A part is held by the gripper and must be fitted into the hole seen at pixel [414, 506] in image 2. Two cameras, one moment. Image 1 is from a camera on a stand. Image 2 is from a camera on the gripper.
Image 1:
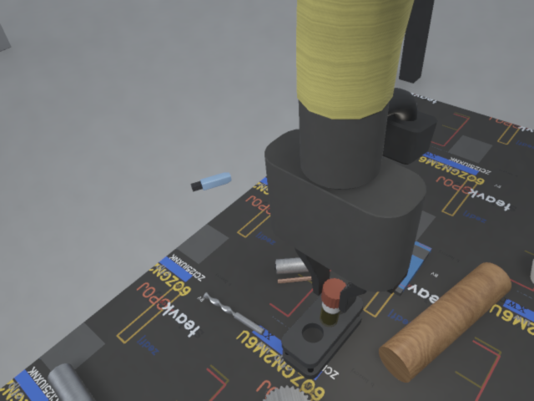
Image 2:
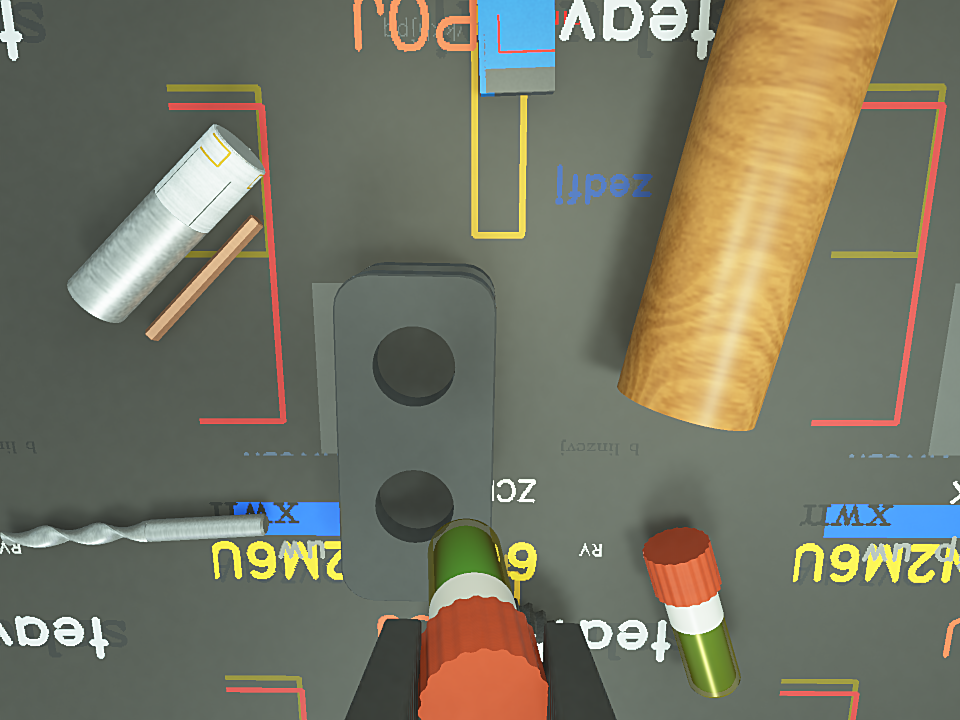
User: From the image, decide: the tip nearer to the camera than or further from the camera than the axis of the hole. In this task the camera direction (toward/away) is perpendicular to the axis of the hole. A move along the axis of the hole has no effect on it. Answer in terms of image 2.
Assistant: Nearer

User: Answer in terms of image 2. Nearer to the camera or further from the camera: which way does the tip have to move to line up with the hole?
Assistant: Further

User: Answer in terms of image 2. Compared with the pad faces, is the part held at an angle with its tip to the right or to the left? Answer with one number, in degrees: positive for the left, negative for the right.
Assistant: 5

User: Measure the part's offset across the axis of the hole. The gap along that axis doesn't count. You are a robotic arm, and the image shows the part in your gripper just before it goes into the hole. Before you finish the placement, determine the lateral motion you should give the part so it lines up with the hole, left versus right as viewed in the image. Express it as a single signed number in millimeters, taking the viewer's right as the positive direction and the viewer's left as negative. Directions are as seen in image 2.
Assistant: -11 mm

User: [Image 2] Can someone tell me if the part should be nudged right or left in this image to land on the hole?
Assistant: It should be nudged left.

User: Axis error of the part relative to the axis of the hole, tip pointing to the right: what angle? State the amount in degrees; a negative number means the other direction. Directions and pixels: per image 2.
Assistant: -5

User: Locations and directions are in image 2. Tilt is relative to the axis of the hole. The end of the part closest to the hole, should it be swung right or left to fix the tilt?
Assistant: It should be swung right.

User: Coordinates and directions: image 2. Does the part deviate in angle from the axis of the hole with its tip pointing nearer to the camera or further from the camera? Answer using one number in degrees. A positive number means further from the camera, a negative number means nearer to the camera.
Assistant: 2

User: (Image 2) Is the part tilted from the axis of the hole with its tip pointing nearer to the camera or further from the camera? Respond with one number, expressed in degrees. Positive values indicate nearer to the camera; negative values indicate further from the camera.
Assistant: -2
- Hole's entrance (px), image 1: (312, 332)
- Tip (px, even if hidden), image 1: (328, 319)
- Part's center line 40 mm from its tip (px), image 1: (335, 289)
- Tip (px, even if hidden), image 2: (464, 550)
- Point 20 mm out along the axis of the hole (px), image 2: (404, 552)
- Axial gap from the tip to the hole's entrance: 26 mm
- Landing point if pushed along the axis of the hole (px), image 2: (468, 491)
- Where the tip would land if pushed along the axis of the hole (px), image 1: (327, 337)

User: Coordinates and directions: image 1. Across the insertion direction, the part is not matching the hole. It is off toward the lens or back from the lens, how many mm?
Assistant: Toward the lens, 4 mm.

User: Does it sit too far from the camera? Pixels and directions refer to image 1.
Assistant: No.

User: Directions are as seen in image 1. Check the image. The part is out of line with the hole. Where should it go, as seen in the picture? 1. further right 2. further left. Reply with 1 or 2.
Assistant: 2
